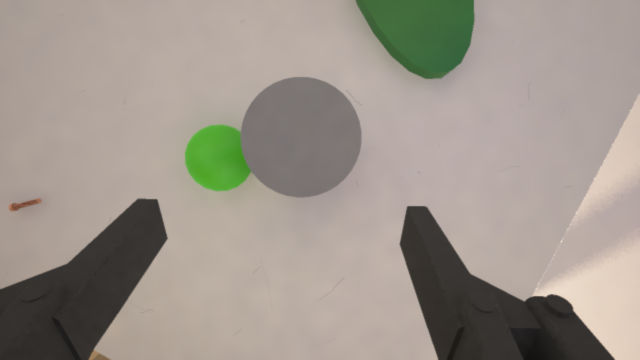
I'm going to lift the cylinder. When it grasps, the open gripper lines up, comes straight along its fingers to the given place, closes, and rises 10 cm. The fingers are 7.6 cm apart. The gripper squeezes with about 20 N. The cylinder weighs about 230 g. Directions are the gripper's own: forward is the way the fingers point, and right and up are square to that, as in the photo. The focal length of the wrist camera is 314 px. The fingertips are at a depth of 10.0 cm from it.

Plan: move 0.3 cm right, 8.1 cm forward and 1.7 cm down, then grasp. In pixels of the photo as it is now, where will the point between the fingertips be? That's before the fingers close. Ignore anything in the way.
[303, 160]

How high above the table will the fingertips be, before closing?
6.8 cm

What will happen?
It's held firmly, and lifts cleanly.

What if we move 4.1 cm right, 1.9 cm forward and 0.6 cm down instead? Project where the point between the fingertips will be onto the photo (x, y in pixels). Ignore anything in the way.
[396, 209]

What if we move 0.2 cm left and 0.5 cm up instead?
[275, 210]

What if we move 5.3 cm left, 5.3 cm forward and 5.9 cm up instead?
[150, 3]

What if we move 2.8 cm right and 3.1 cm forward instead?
[359, 178]
